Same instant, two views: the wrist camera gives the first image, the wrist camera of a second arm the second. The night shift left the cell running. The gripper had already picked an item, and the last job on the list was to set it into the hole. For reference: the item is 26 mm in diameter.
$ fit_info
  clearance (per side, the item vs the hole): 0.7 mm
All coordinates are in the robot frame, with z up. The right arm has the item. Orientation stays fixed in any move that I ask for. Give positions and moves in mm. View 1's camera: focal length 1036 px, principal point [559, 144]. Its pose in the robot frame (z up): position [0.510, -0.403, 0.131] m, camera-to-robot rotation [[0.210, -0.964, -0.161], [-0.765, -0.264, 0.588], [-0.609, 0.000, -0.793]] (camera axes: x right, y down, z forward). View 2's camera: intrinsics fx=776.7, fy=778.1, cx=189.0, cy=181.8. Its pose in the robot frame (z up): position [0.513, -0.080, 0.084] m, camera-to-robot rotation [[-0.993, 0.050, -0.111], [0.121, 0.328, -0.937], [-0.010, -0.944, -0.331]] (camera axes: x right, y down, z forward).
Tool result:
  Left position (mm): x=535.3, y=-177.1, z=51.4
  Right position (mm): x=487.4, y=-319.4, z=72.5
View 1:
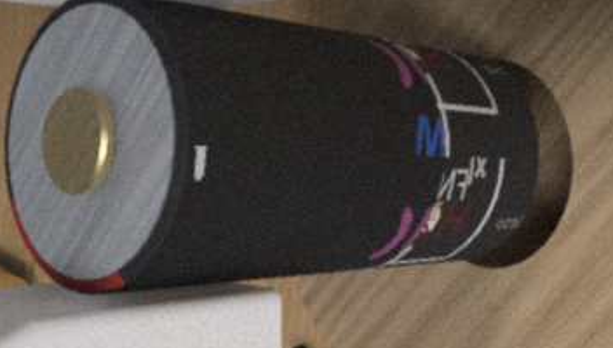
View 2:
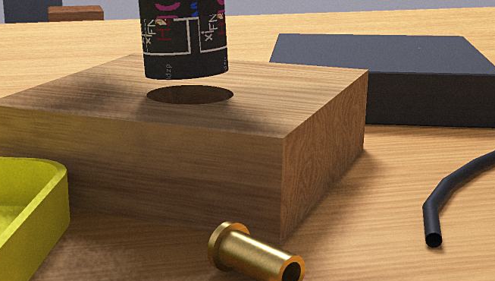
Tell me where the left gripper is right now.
x=535.3, y=-177.1, z=51.4
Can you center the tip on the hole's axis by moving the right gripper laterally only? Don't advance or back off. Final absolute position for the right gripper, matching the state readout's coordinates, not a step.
x=486.4, y=-319.5, z=72.5
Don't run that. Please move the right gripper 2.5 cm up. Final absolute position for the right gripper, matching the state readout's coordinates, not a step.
x=487.4, y=-319.4, z=97.5
